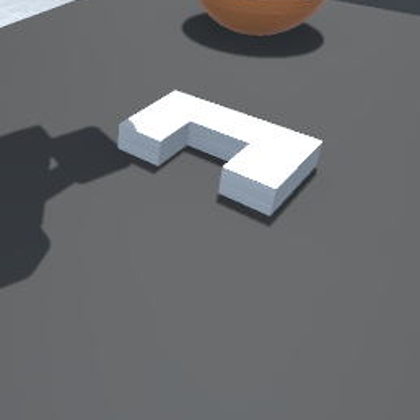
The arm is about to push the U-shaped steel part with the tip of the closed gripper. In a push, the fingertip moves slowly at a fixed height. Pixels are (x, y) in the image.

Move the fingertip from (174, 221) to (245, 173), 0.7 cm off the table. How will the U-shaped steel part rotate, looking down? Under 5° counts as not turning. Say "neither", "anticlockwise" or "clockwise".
anticlockwise
